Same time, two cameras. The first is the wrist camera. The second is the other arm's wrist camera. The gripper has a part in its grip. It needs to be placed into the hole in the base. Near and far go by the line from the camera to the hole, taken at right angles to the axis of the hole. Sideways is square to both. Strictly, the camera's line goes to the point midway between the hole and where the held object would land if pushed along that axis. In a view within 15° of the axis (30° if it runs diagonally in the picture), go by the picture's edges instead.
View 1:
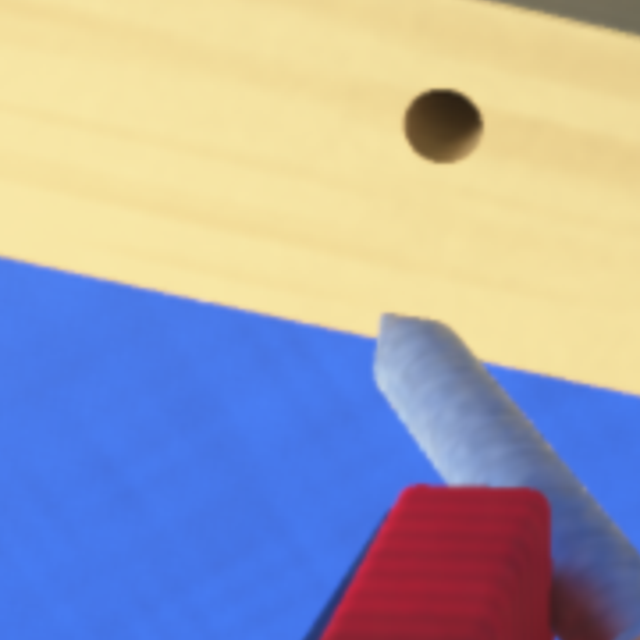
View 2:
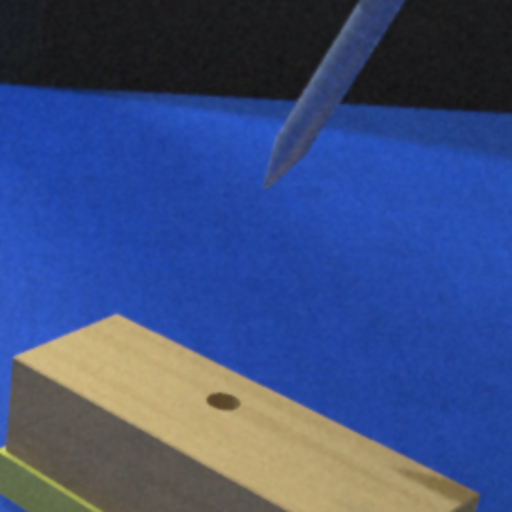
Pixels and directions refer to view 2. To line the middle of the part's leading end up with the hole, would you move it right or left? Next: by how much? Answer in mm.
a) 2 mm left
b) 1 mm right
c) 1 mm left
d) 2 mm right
c
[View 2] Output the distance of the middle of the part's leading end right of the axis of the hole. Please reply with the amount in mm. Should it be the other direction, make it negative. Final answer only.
1
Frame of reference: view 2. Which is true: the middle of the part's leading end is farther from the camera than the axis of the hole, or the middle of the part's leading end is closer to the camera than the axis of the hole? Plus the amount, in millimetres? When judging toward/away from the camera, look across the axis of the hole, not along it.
0 mm
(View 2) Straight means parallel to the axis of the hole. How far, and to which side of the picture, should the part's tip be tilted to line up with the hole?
20.2° to the right
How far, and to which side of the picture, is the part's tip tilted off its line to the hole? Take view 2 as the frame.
20.2° to the left
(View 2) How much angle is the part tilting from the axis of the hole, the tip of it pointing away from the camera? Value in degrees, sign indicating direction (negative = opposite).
6.8
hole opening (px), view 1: (443, 126)
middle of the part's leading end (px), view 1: (386, 318)
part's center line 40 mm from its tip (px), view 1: (583, 576)
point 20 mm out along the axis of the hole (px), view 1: (412, 207)
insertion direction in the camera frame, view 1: [-0.07, -0.28, 0.96]
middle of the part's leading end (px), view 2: (265, 187)
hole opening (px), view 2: (223, 401)
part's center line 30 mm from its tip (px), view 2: (361, 33)
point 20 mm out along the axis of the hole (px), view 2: (239, 303)
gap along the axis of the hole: 42 mm
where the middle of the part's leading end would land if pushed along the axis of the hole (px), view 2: (228, 403)
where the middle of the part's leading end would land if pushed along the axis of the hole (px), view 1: (457, 126)
